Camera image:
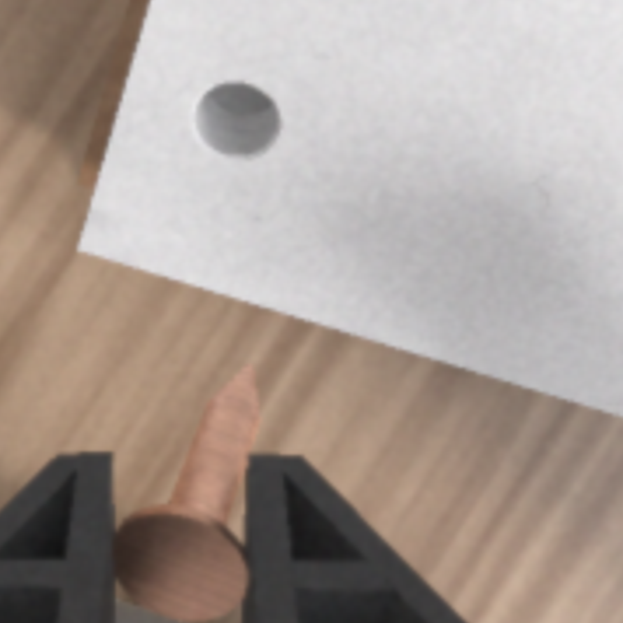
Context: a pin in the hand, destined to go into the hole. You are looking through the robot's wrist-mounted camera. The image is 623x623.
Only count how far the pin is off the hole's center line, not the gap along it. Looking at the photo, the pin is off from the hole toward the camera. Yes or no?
No

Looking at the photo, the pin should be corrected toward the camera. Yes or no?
Yes

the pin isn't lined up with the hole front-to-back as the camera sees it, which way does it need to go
forward, toward the camera

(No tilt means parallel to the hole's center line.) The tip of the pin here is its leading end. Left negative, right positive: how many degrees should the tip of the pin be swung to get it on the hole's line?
-7°

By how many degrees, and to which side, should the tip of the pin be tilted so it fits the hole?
7° to the left

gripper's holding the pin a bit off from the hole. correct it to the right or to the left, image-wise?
to the left

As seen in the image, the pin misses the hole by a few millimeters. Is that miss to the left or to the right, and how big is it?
To the right, 5.1 mm
